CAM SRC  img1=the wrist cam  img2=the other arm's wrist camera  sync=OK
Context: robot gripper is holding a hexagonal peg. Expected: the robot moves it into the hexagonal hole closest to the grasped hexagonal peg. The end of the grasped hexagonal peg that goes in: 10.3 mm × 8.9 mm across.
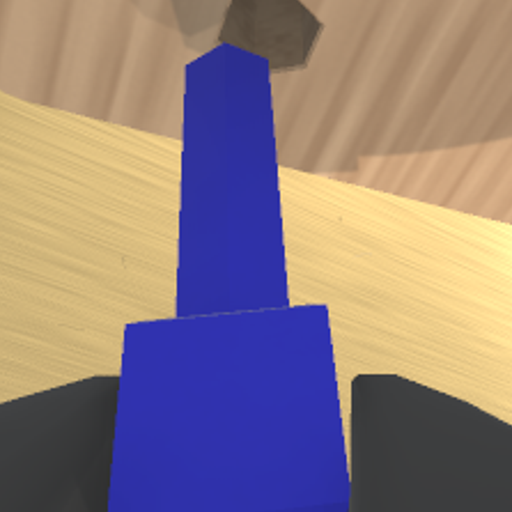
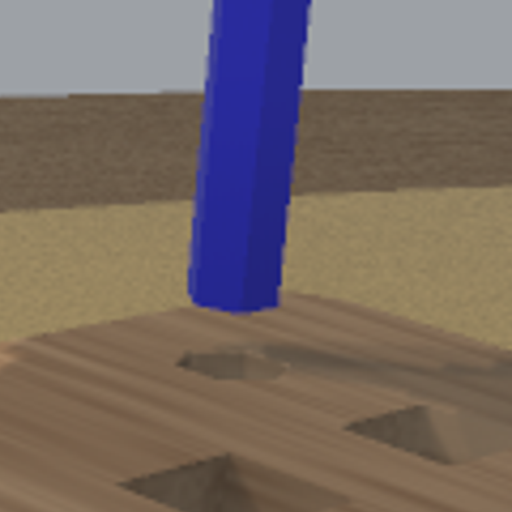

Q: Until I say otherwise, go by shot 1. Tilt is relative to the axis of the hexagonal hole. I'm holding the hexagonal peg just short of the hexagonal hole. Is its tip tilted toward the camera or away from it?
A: Away from the camera.

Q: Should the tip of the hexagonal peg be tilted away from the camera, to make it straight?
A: No

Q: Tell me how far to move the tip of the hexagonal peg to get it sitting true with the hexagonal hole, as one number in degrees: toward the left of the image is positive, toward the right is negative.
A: -3°

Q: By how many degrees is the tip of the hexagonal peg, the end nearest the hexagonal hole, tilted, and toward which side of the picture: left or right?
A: 3° to the left

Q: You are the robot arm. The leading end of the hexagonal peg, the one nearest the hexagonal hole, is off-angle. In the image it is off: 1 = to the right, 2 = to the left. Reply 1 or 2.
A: 2

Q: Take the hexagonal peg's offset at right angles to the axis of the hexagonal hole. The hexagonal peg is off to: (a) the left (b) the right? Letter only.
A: a

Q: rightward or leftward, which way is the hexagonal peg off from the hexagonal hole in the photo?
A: leftward

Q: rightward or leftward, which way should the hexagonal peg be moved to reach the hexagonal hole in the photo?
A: rightward

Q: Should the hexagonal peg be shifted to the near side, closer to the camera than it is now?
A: Yes

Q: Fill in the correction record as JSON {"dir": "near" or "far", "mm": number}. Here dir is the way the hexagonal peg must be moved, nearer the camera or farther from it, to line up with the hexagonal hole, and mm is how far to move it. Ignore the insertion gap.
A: {"dir": "near", "mm": 2.8}

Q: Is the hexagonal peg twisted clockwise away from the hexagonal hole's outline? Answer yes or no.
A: No

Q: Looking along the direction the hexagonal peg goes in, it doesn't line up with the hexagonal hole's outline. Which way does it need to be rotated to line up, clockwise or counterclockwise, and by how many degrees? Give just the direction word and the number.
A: clockwise 22

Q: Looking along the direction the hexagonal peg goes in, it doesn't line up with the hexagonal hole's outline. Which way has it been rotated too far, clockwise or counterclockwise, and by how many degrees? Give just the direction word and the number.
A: counterclockwise 22
